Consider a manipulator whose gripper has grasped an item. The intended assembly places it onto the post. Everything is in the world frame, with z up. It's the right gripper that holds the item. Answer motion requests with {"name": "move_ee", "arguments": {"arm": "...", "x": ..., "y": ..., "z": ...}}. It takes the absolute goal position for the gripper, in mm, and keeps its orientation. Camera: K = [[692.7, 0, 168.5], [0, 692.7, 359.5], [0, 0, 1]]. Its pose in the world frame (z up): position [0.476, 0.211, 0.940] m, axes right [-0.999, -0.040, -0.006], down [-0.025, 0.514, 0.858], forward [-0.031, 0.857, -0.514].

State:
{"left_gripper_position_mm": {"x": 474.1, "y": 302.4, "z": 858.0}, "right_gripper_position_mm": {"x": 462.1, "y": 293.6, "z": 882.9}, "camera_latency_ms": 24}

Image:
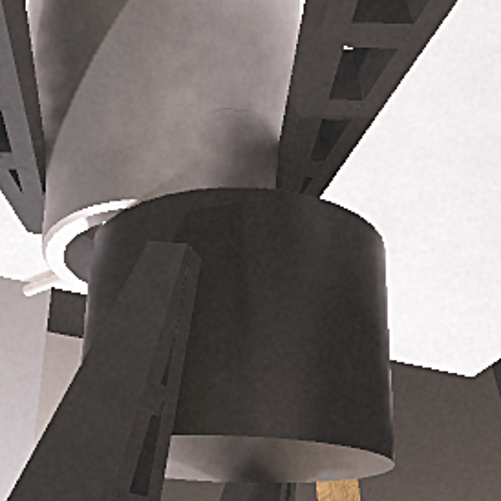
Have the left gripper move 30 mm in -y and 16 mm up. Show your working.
Now at {"x": 474.1, "y": 302.4, "z": 858.0}
Move by {"x": 0.0, "y": -30.0, "z": 16.0}
x: 474.1 + 0.0 = 474.1
y: 302.4 - 30.0 = 272.4
z: 858.0 + 16.0 = 874.0
Answer: {"name": "move_ee", "arguments": {"arm": "left", "x": 474.1, "y": 272.4, "z": 874.0}}
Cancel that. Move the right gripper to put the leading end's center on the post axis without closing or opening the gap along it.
{"name": "move_ee", "arguments": {"arm": "right", "x": 473.4, "y": 299.0, "z": 881.6}}
